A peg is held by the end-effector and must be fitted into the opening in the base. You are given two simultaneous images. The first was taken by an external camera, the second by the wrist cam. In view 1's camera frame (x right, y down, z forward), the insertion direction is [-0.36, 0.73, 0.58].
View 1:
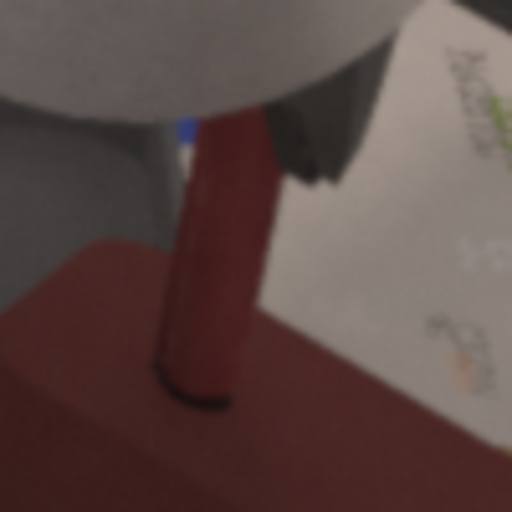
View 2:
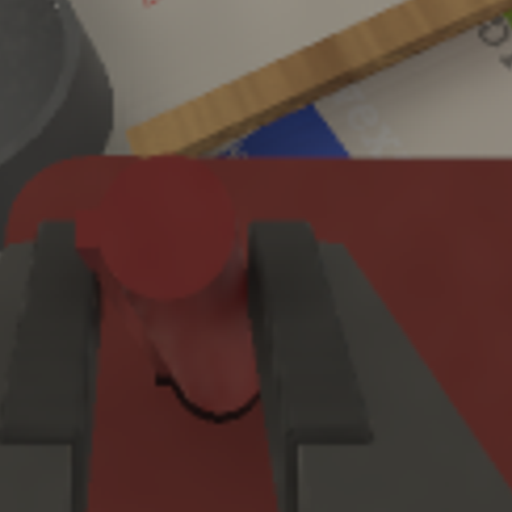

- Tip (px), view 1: (204, 369)
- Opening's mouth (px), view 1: (195, 387)
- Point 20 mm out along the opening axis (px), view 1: (250, 265)
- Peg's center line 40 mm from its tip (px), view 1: (250, 140)
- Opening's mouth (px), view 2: (217, 373)
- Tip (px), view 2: (219, 360)
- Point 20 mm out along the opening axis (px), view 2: (223, 285)
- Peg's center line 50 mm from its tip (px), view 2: (180, 261)
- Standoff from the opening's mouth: 3.0 mm
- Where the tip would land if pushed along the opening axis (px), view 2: (218, 372)
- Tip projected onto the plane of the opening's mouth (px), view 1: (196, 387)
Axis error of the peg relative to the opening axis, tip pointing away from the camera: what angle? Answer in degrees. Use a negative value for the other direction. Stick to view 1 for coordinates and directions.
15
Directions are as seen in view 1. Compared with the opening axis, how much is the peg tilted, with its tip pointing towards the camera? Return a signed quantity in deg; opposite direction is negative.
-15
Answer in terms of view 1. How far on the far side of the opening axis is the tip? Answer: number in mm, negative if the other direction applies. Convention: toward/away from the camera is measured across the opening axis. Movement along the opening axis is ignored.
0.0
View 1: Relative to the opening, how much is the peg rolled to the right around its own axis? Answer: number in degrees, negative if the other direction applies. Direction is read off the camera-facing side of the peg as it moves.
0
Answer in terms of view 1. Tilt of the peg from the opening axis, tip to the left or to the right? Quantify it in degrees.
Right, 9 degrees
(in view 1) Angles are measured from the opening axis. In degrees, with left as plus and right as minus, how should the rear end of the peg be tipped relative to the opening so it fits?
-9°
